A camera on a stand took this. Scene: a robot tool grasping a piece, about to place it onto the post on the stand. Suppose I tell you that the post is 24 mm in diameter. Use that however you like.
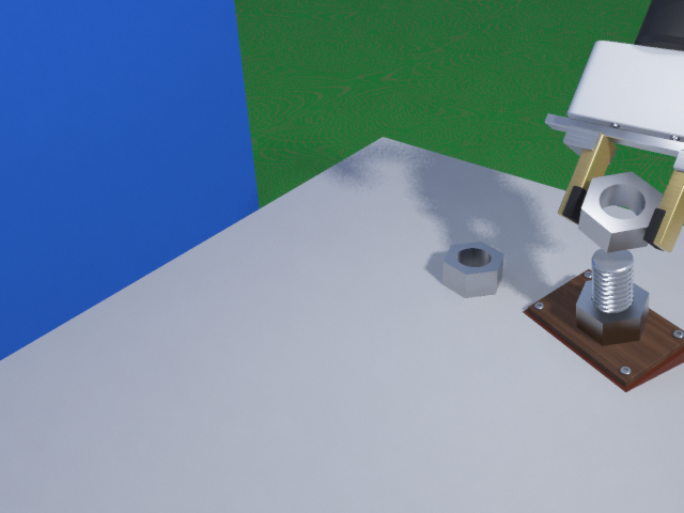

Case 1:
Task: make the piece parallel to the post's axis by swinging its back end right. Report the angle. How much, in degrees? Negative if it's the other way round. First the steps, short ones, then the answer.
Leading end at (616, 222)
20 mm back along its center line: (621, 201)
If it were straight, that would be at (617, 194)
The difference has a component of 4.8 px right
At about 1.92 px/mm, that's 4.8 / 1.92 = 2.5 mm
Its back end leans asin(2.5 / 20) = 7° that way, so its leading end points left
Answer: -7
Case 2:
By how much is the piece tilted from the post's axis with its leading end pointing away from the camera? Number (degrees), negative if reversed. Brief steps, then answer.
If it were straight, the piece would be seen about 51° from end-on
It's seen about 36° from end-on
Its back end leans 51 - 36 = 15° closer to the camera, so its leading end points farther from the camera
Answer: 15
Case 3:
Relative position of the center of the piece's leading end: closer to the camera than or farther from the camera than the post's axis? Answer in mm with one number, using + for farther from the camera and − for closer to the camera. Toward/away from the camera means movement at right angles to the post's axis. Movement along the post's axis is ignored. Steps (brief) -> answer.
Leading end at (616, 222), post at (612, 257)
Gap along the axis ≈ 22.3 mm
Pushed straight on, it lands at (616, 251)
Its miss has a component of 6.3 px farther from the camera
Scale that way ≈ 1.11 px/mm
Offset = 6.3 / 1.11 = 5.7 mm
Answer: 5.7
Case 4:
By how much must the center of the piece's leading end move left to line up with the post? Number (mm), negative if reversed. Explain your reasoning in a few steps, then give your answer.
Leading end at (616, 222), post at (612, 257)
Gap along the axis ≈ 22.3 mm
Pushed straight on, it lands at (616, 251)
Its miss has a component of 4.1 px right
Scale that way ≈ 1.8 px/mm
Offset = 4.1 / 1.8 = 2.3 mm
Answer: 2.3
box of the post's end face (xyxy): [593, 246, 632, 270]
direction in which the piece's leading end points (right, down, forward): [0.17, 0.54, 0.83]
